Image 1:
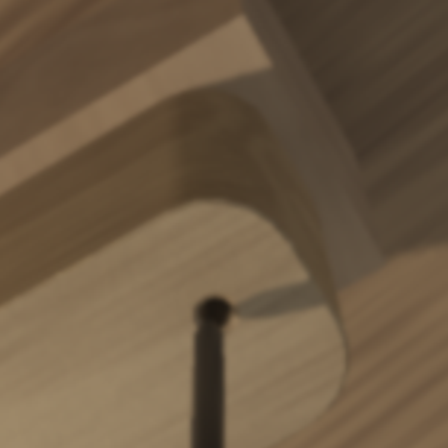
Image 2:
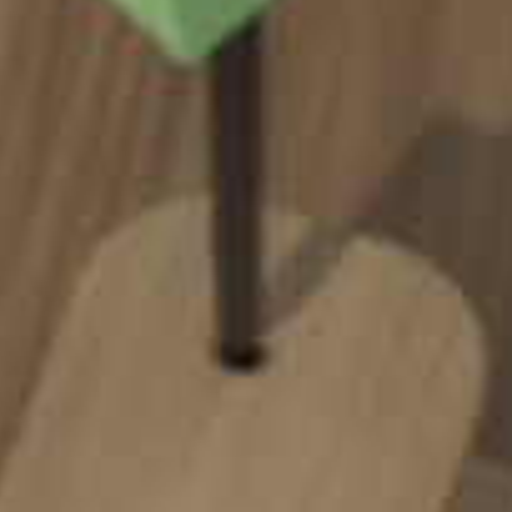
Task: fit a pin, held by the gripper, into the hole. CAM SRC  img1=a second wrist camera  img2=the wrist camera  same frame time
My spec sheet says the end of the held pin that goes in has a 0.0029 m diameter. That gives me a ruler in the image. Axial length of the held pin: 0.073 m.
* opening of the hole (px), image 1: [216, 315]
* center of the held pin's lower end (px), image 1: [209, 319]
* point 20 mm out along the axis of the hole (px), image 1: [223, 408]
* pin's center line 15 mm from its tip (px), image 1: [208, 388]
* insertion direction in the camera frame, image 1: [-0.07, -0.51, 0.86]
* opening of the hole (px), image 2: [243, 342]
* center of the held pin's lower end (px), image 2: [238, 352]
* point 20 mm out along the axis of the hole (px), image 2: [250, 185]
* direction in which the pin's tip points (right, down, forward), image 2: [0.00, 0.32, 0.95]
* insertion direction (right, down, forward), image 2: [-0.02, 0.34, 0.94]
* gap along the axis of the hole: 0.2 mm
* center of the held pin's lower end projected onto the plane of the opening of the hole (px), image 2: [238, 353]
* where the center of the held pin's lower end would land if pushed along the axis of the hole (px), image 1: [209, 318]
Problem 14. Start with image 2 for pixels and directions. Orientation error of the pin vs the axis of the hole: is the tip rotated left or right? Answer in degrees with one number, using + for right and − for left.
1
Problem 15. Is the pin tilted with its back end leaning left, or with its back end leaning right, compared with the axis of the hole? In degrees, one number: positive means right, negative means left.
-1
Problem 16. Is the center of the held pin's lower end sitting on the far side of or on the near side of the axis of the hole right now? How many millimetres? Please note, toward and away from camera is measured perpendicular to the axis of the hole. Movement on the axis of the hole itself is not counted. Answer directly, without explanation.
0.7 mm to the near side
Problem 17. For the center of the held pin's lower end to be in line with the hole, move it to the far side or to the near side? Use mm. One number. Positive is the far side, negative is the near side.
0.7
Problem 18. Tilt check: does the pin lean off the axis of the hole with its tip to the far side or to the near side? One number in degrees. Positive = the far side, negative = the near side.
1
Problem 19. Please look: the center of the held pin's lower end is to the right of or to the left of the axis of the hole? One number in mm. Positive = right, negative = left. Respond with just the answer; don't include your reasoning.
-0.3
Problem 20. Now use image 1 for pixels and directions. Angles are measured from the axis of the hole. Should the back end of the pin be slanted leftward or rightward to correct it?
It should be slanted rightward.
